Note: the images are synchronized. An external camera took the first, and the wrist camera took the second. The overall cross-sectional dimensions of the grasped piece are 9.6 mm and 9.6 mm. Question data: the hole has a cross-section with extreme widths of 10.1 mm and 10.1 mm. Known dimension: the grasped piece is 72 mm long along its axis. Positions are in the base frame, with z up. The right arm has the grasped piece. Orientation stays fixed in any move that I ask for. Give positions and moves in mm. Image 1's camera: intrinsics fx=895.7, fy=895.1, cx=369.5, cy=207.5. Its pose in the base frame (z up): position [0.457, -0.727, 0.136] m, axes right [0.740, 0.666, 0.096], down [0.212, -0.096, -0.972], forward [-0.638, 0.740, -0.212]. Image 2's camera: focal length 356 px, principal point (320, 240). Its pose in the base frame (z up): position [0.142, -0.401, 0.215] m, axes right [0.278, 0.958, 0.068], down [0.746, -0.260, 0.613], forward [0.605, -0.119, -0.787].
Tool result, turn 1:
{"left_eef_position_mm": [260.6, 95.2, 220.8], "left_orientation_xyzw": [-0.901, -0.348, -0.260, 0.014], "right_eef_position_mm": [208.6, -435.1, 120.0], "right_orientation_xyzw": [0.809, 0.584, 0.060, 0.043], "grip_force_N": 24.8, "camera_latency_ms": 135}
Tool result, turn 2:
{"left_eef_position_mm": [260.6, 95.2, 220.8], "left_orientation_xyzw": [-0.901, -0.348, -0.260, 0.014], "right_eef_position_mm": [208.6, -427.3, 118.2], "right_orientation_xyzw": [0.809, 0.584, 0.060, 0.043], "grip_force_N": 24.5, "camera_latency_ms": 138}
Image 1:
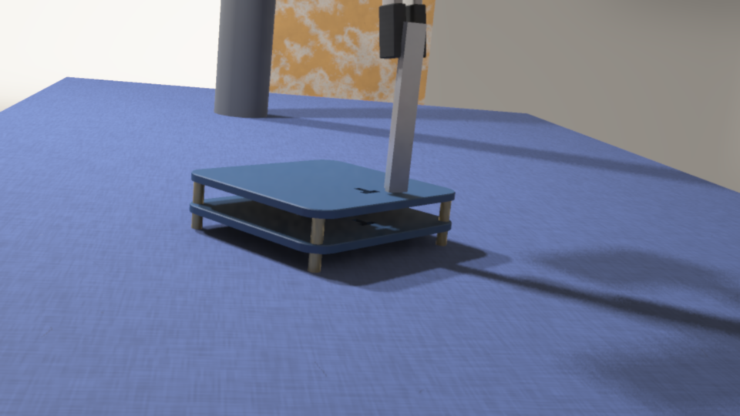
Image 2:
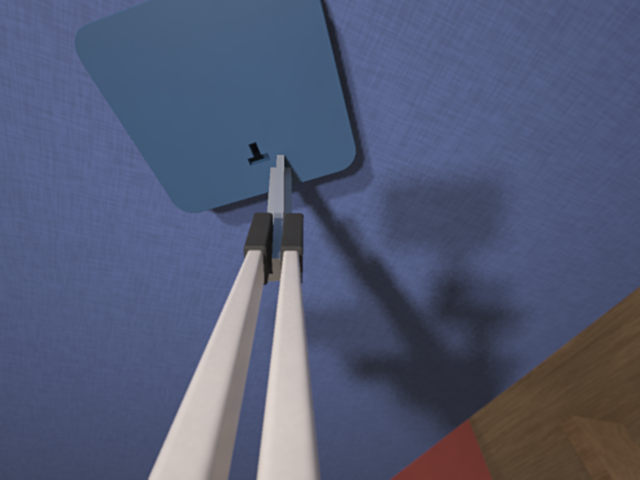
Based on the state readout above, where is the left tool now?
[260.6, 95.2, 220.8]
